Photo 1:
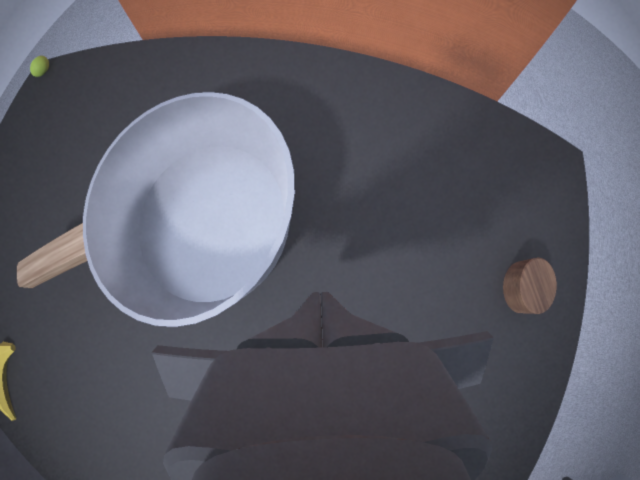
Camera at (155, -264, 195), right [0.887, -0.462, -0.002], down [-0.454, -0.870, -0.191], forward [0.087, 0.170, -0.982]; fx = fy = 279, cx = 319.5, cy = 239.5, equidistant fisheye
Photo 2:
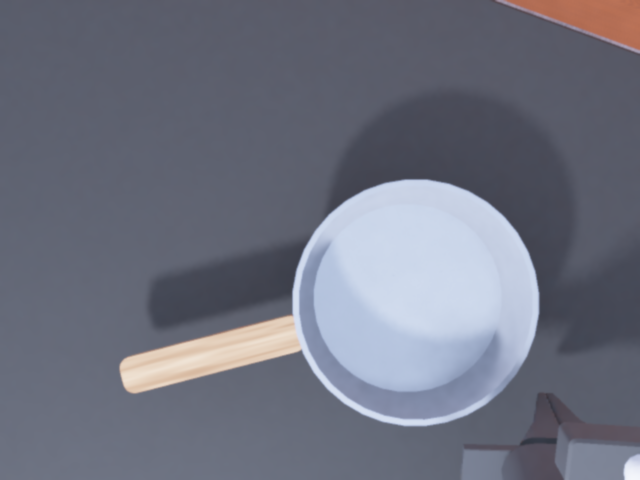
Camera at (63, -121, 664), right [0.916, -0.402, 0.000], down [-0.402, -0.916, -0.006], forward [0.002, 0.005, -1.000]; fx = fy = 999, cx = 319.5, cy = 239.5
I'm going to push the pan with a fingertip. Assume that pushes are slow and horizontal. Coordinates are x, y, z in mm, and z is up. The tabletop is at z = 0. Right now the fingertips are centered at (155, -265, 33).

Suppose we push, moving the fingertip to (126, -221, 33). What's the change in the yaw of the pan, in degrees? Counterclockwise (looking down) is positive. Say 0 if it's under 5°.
0
